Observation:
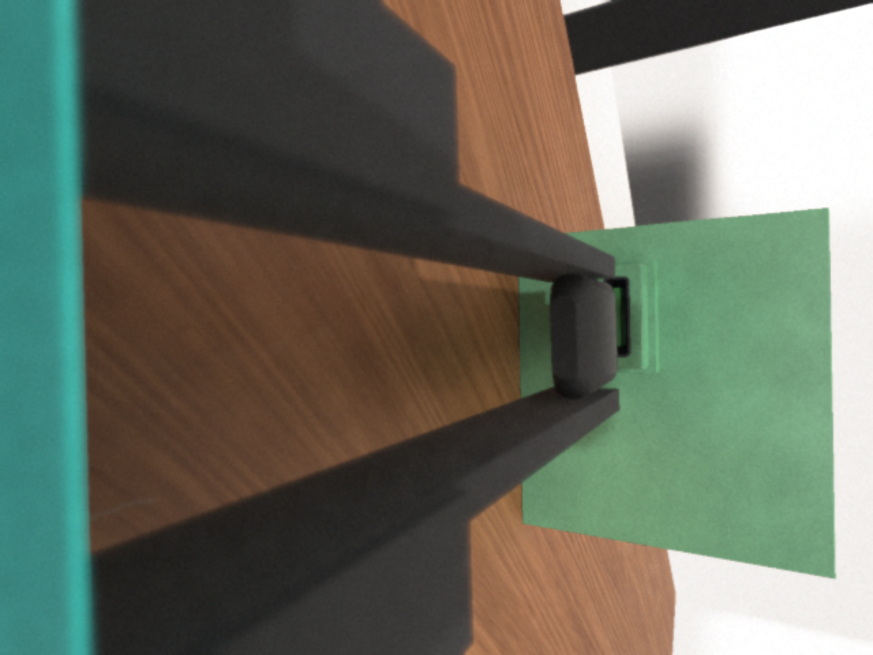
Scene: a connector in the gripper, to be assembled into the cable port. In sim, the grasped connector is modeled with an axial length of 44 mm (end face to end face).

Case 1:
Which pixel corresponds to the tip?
(606, 331)
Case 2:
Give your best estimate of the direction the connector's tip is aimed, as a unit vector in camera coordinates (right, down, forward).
[0.47, -0.01, 0.88]
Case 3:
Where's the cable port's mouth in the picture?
(616, 316)
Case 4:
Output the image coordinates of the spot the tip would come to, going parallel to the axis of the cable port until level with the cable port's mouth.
(614, 330)
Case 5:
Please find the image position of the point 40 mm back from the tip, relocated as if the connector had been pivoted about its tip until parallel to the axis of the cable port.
(565, 336)
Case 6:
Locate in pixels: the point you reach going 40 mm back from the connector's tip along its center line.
(569, 336)
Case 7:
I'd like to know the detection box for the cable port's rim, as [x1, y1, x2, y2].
[605, 278, 628, 354]
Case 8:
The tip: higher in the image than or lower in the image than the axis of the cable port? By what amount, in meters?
Lower, 0.004 m
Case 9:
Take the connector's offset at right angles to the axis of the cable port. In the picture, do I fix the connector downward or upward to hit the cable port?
Fix it upward in the picture.
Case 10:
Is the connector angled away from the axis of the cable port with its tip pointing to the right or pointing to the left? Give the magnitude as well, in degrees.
Left, 1°
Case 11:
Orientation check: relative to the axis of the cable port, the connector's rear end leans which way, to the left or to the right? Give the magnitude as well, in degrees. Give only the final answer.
Right, 1°
